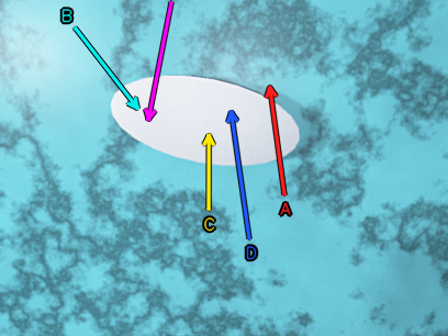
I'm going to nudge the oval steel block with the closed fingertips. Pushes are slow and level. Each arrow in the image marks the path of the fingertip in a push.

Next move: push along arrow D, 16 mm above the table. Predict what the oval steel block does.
It slides, and turns counterclockwise by about 25° (seen from above).
